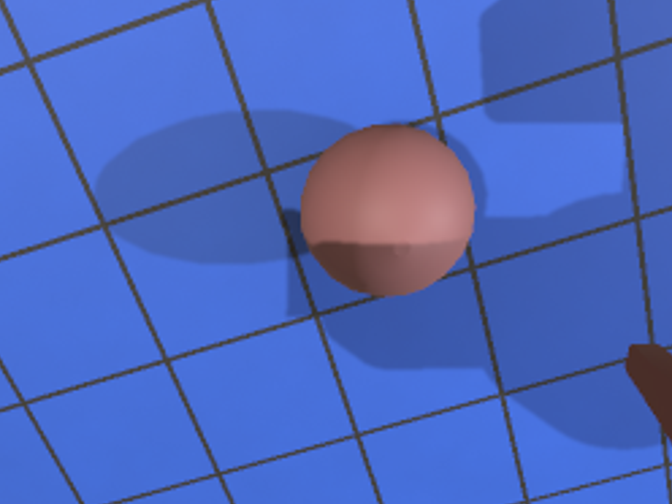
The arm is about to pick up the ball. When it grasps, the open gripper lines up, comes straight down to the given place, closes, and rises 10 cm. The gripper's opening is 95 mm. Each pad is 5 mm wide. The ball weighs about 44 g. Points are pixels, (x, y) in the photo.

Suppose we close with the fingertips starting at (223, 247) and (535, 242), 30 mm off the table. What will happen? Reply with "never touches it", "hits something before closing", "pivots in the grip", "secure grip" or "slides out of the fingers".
secure grip
